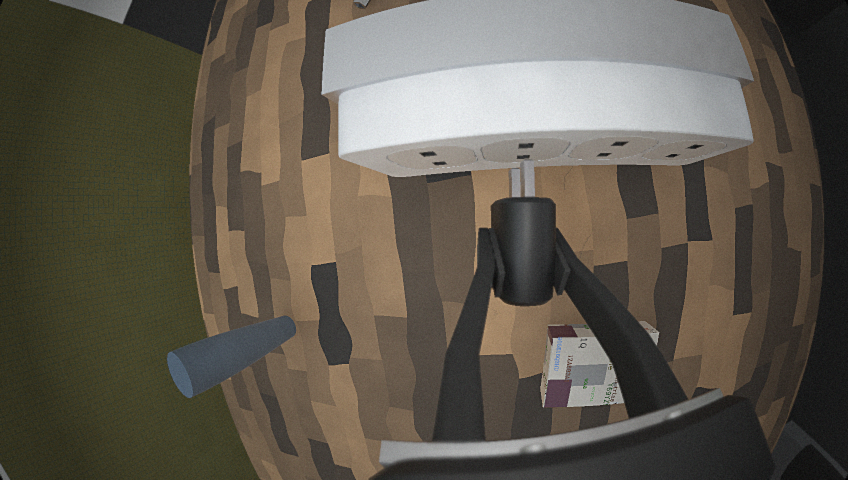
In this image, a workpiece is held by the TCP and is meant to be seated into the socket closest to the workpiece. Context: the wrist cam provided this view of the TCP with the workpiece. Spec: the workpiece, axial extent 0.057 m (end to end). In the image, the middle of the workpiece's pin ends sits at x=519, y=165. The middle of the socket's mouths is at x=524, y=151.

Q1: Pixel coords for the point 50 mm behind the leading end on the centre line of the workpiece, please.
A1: x=519, y=279
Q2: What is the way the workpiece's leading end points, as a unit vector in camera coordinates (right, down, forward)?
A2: [-0.01, -1.00, -0.08]
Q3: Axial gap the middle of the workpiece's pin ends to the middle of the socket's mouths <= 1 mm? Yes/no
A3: No
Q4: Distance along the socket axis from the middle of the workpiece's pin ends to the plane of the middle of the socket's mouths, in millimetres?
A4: 5.7 mm
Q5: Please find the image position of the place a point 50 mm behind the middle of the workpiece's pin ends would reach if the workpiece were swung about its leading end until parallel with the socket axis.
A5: x=525, y=280
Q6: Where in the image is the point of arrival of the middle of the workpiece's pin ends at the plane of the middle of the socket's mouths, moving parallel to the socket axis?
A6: x=518, y=152
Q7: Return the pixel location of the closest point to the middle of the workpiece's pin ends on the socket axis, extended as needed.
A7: x=525, y=164
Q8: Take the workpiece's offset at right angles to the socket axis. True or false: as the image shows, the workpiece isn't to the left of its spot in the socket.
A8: False
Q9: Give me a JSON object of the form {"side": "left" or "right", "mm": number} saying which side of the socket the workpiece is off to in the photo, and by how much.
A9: {"side": "left", "mm": 2.6}
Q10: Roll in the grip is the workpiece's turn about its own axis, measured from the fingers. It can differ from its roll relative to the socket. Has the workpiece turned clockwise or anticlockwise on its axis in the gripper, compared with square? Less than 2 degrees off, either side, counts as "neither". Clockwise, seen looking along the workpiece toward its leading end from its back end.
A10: neither
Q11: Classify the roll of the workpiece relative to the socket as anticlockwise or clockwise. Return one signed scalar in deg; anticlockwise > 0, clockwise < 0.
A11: -12.2
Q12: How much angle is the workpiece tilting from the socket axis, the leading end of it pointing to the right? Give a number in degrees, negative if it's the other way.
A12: +2.9
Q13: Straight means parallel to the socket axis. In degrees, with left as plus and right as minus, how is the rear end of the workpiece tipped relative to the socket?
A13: +2.9°
